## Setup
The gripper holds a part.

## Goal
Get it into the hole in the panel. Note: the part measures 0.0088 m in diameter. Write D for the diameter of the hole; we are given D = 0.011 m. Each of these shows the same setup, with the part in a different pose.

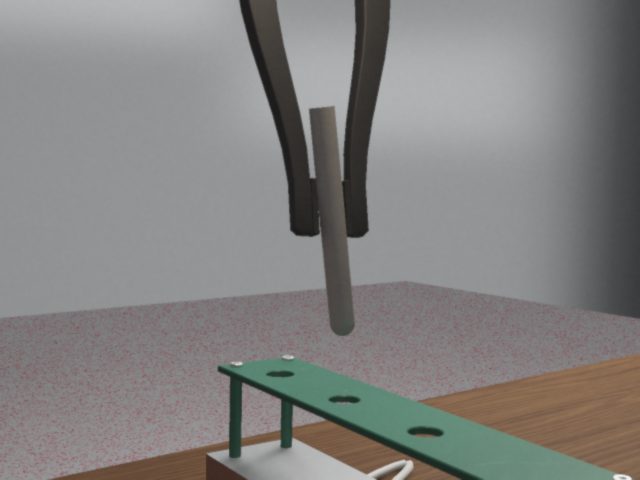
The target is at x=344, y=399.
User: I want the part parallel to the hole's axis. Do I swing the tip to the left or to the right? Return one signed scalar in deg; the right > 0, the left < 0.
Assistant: -7
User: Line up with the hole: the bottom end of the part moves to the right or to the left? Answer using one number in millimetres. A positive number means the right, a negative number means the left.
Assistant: 0.8
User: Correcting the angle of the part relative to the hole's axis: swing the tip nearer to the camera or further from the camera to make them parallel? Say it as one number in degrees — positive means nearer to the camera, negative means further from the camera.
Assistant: 4
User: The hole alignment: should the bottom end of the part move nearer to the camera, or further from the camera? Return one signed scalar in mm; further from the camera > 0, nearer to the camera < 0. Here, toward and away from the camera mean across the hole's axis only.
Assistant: -1.5
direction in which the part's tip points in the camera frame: [0.10, 0.98, 0.15]

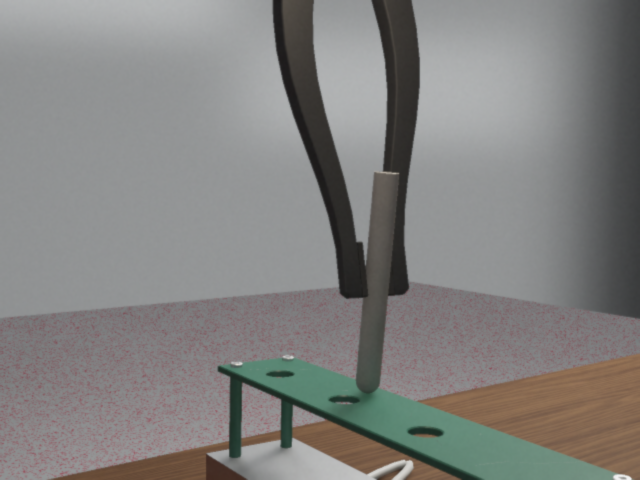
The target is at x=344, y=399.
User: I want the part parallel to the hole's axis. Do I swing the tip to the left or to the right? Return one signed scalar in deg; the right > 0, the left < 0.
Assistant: 3
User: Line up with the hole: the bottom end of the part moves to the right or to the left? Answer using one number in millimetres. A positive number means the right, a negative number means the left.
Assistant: -7.9
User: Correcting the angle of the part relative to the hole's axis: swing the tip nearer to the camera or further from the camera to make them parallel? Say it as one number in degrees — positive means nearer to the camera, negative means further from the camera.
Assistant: 2
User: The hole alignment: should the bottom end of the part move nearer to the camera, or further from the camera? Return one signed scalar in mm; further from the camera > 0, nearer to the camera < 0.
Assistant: -9.3
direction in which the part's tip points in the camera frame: [-0.08, 0.99, 0.12]

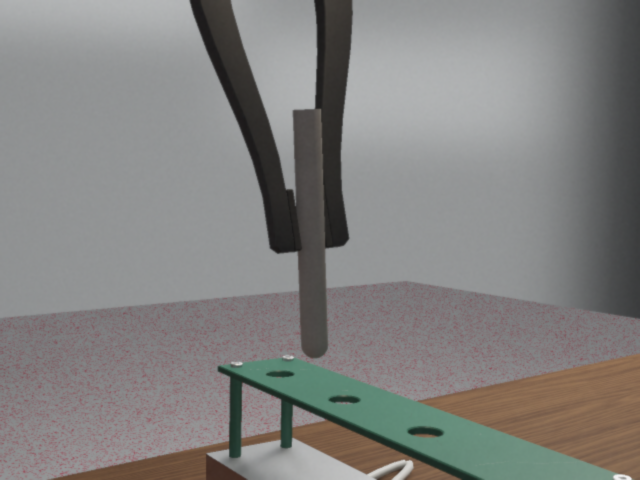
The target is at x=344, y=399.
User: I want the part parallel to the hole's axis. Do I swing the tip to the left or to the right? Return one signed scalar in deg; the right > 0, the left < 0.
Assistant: -3
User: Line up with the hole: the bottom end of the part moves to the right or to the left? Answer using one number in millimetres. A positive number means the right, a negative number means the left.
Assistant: 10.0
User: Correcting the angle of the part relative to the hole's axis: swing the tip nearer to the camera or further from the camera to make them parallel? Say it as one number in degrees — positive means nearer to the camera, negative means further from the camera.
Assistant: 2
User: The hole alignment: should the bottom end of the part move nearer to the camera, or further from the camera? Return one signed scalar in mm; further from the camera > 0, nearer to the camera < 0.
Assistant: 22.7
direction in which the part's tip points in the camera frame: [0.03, 0.99, 0.13]

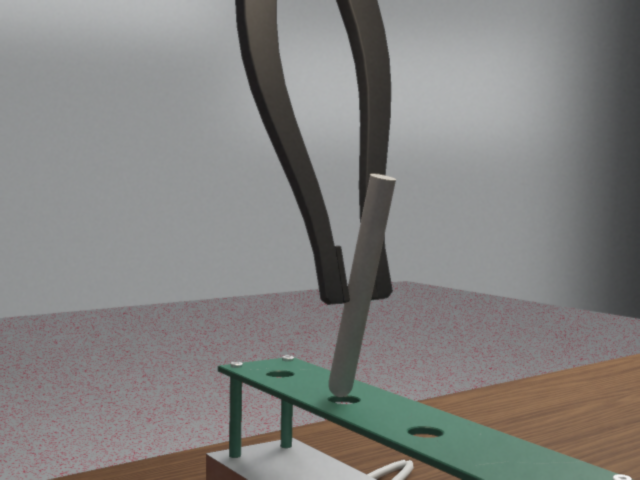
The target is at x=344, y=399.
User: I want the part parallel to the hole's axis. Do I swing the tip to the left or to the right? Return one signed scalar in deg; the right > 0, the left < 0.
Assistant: 10
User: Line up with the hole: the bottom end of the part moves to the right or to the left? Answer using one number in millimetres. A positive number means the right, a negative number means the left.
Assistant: 2.1
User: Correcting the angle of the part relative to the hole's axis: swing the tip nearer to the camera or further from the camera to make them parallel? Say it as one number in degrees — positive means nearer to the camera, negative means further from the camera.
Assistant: 7
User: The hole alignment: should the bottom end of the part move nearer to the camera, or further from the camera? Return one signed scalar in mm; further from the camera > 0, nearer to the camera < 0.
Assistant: -3.5
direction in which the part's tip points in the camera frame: [-0.19, 0.96, 0.20]

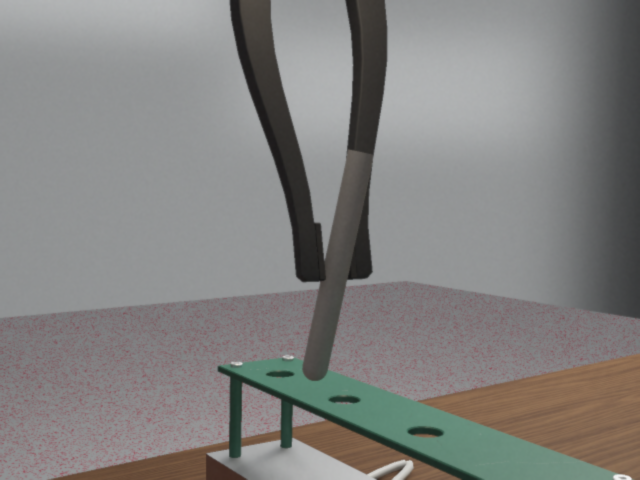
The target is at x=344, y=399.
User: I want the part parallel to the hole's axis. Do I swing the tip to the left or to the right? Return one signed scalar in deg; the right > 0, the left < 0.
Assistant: 11
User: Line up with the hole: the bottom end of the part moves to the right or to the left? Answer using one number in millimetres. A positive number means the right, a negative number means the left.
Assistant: 11.0
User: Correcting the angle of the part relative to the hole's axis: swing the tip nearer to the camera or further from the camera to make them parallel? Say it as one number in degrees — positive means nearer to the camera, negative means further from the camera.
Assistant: 0
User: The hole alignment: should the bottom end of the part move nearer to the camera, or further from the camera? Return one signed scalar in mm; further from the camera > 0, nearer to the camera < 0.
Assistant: 6.5
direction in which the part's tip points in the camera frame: [-0.21, 0.97, 0.09]
